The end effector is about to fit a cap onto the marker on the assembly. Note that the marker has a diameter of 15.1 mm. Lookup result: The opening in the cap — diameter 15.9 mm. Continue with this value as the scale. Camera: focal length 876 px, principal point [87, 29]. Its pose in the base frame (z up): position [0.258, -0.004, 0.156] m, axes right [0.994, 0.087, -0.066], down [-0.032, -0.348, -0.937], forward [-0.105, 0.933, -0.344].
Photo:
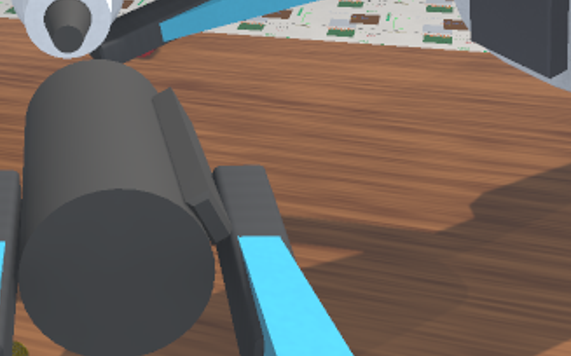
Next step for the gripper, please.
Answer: Tilt the cap's rear end 6° farther from the camera, pivoting on its leading end. Move the cap 0.34 cm left and 0.29 cm closer to the camera. Then push it straight on.
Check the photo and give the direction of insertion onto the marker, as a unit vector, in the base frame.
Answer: [-0.11, 0.99, 0.06]
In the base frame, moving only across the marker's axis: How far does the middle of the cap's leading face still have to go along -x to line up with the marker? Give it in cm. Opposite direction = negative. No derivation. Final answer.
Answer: 0.32
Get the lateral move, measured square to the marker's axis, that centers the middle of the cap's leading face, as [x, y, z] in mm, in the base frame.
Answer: [-3.2, -0.5, 3.0]
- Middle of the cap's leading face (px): [95, 124]
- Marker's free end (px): [67, 39]
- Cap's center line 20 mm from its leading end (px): [106, 201]
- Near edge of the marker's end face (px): [67, 25]
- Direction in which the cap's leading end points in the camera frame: [-0.05, -0.31, 0.95]
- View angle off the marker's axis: 24°
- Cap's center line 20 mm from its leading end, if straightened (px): [101, 217]
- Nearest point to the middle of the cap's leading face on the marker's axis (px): [68, 105]
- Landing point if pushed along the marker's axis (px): [91, 56]
